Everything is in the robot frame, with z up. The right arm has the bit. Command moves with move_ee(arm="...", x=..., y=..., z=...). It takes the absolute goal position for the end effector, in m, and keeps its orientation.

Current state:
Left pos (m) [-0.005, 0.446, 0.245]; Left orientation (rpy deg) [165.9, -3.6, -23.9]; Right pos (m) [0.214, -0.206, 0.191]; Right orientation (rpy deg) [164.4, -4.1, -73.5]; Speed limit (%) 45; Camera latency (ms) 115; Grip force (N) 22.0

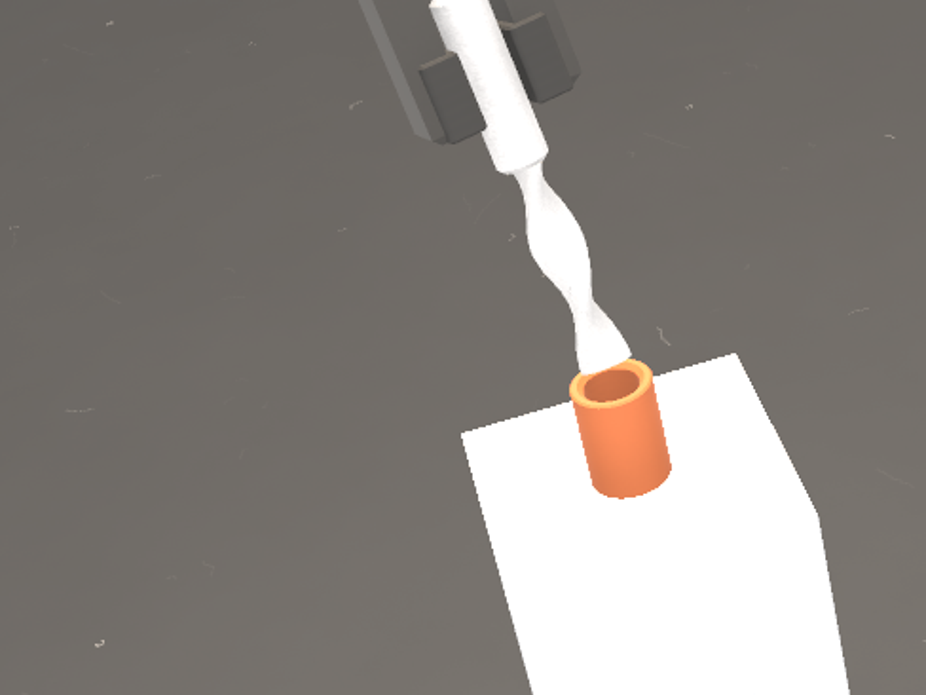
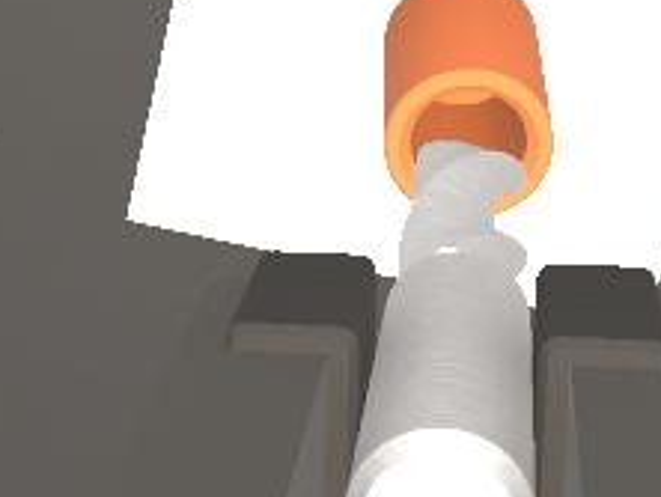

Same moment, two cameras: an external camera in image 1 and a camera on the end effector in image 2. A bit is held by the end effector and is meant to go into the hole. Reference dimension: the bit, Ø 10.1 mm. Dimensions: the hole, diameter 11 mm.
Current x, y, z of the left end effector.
[-0.005, 0.446, 0.245]

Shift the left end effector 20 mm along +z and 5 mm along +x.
move_ee(arm="left", x=0.000, y=0.446, z=0.265)

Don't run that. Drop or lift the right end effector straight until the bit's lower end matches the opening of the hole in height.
move_ee(arm="right", x=0.214, y=-0.206, z=0.187)
